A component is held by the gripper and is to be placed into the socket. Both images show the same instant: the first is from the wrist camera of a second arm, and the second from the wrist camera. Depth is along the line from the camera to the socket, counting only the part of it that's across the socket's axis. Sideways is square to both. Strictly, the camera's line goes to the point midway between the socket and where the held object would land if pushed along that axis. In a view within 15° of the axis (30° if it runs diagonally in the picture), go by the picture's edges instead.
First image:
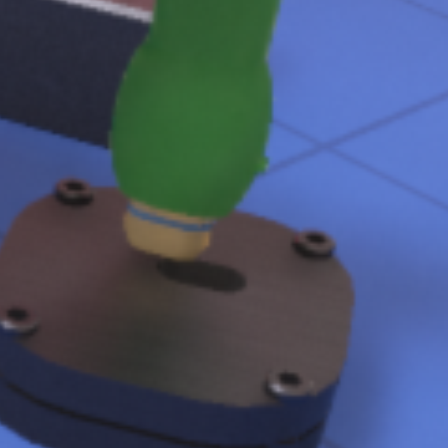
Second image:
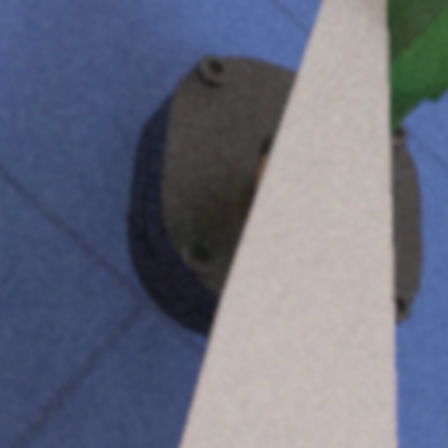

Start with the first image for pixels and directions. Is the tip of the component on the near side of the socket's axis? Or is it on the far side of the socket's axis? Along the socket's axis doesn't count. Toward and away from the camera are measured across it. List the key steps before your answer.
The first image: tip at [163, 246], socket at [201, 274]
The second image: tip at [272, 188], socket at [278, 165]
Let g be the gap along the axis, d the offset away from the first image's camera, and s the offset to the right in the first image
s ≈ -4.9 mm
In the first image it looks 2.2 mm out along the axis: 0.86 g + 0.51 d + 0.01 s = 2.2
In the second image it looks -2.7 mm out along the axis: 0.65 g - 0.49 d + 0.58 s = -2.7
Solving: g = 1.6 mm, d = 1.8 mm
=> far side
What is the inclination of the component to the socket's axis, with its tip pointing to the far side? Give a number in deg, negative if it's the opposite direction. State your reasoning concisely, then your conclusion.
If it were straight, the component would be seen about 60° from end-on
It's seen about 64° from end-on
Its back end leans 64 - 60 = 4° to the far side, so its tip points to the near side
=> -4
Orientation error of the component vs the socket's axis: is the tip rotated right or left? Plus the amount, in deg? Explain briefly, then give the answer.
Tip at [163, 246]
20 mm back along its center line: [199, 84]
If it were straight, that would be at [196, 89]
The difference has a component of 1.1 px right
At about 9.36 px/mm, that's 1.1 / 9.36 = 0.1 mm
Its back end leans asin(0.1 / 20) = 0° that way
=> 0°
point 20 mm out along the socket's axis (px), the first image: [238, 117]
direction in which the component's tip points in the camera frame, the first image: [-0.09, 0.85, 0.52]
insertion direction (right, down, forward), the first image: [-0.06, 0.81, 0.58]
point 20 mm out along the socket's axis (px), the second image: [354, 98]
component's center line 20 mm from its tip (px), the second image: [339, 118]
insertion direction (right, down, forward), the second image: [-0.58, 0.44, 0.68]
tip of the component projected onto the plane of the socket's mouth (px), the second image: [267, 193]
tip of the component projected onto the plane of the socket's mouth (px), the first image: [160, 258]
